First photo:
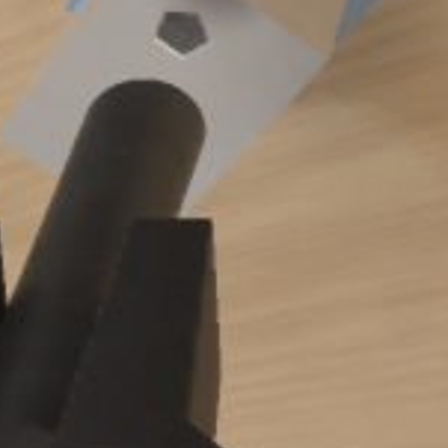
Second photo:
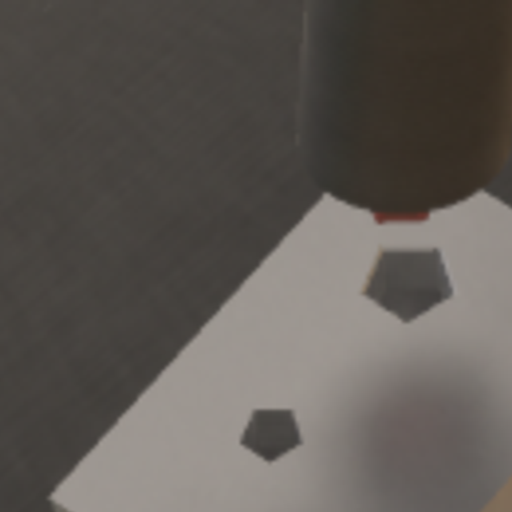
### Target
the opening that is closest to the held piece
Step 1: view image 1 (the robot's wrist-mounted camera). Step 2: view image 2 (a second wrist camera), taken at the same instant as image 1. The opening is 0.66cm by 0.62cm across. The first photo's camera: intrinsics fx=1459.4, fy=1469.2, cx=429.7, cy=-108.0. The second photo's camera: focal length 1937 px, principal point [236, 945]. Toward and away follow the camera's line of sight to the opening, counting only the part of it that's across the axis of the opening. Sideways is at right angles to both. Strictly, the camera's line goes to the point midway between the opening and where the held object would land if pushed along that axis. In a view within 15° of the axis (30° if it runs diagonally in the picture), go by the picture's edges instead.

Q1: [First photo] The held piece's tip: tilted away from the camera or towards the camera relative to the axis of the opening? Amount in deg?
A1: 9° away

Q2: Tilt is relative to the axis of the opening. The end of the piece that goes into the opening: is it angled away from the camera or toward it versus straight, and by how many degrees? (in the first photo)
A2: Away from the camera, 9°

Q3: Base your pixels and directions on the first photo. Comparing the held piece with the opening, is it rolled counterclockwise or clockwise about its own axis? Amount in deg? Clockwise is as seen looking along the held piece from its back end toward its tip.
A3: 28° clockwise

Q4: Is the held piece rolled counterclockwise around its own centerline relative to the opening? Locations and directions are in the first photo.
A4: No

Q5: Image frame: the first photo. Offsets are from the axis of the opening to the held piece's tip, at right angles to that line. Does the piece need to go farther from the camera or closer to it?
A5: Closer to the camera, by 3 mm.

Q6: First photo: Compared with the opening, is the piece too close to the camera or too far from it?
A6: Too far
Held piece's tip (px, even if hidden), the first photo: [151, 110]
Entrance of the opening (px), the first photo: [181, 33]
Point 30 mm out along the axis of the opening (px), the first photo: [108, 186]
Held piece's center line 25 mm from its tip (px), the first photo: [106, 229]
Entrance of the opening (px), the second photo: [409, 279]
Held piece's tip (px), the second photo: [398, 196]
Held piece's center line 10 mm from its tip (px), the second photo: [410, 73]
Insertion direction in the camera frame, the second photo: [0.11, 0.30, 0.95]
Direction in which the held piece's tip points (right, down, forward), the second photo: [0.00, 0.41, 0.91]
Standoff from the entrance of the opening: 13 mm
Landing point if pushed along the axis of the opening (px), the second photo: [403, 311]
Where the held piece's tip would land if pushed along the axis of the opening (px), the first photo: [179, 51]

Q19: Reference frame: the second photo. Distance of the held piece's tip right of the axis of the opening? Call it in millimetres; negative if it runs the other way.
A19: -1
